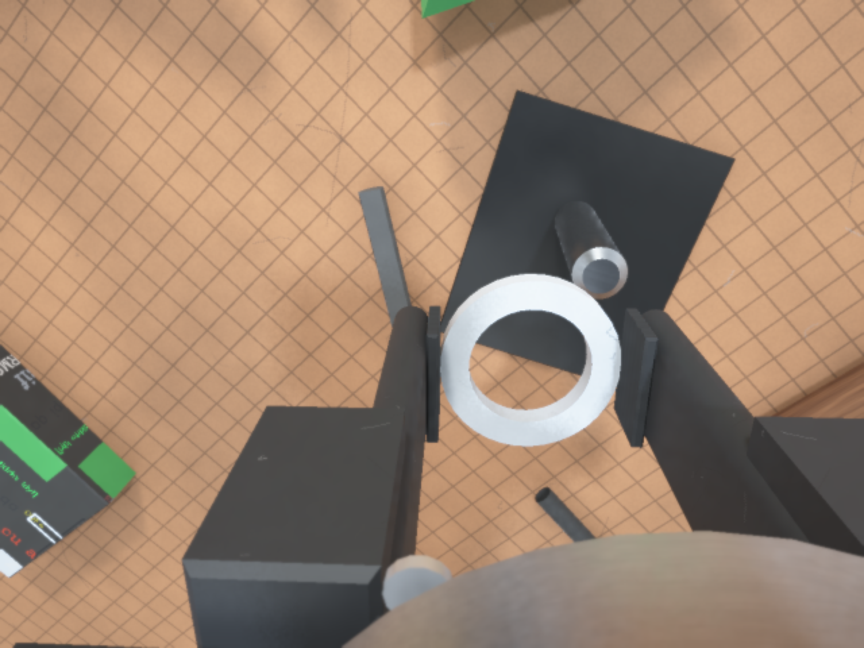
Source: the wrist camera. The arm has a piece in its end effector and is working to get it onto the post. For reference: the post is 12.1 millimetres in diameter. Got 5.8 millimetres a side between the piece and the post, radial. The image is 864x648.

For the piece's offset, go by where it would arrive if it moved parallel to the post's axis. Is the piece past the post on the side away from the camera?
Yes

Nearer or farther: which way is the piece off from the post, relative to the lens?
Farther

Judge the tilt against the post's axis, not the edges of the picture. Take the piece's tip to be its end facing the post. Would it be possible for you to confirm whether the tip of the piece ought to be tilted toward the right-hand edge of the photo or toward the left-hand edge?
It ought to be tilted toward the right-hand edge.

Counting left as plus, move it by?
-19 mm

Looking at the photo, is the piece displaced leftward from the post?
Yes
